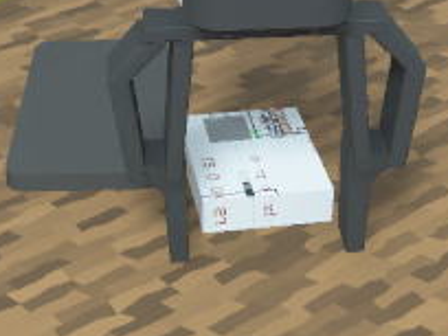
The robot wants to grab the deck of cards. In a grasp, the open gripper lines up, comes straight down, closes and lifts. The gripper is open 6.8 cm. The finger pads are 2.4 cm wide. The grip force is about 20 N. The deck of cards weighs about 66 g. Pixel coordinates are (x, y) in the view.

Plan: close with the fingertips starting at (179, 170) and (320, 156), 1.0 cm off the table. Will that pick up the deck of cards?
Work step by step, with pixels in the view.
Way in: clear.
The fingers overlap it by 0.7 cm from their tips.
Width at the pads: 5.9 cm
Once gripped, the pads press on it head-on.
Weight: about 66 g
Center of mass: (252, 166), 0.1 cm horizontally from the middle of where it's gripped
The pads can hold that.
Answer: Yes
